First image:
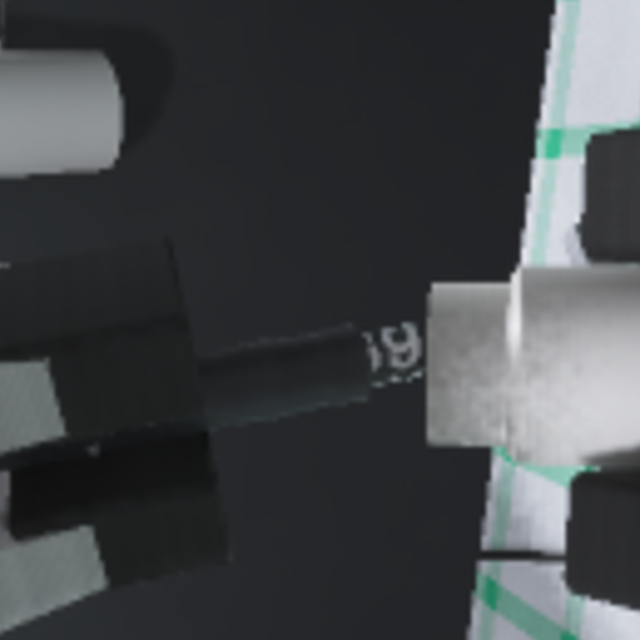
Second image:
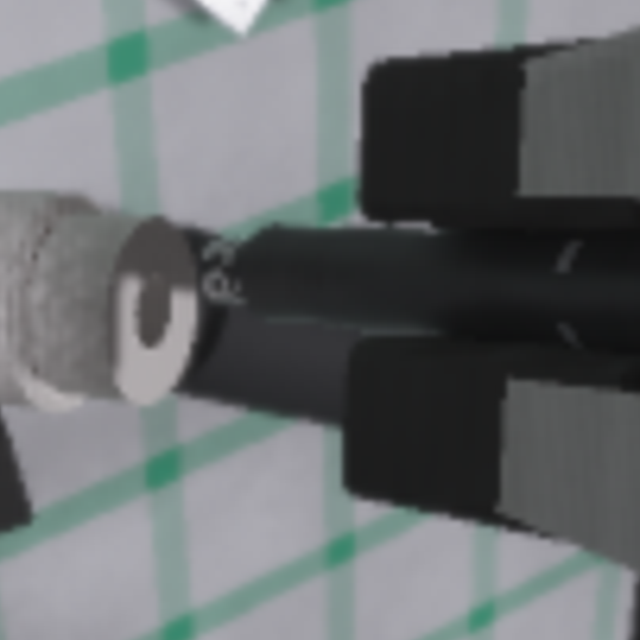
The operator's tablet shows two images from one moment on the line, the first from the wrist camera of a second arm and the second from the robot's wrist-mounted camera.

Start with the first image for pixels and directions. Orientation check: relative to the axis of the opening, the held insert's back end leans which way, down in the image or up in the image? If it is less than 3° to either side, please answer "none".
down
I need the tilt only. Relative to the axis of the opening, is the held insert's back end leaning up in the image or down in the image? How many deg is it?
down, 12°
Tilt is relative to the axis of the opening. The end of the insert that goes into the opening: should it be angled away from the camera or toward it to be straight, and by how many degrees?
Toward the camera, 16°
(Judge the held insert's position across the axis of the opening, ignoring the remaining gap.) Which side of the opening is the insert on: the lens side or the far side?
the far side
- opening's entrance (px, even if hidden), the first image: [431, 363]
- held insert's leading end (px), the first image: [417, 350]
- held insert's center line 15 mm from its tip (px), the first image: [263, 380]
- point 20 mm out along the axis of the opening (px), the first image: [214, 358]
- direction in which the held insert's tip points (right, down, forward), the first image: [0.98, -0.19, 0.07]
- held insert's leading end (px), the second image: [221, 270]
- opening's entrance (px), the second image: [153, 311]
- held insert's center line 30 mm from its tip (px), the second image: [568, 289]
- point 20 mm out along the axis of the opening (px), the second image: [417, 337]
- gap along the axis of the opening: 0.20 cm
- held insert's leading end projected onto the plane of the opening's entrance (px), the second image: [199, 268]
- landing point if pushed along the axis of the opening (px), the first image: [437, 350]
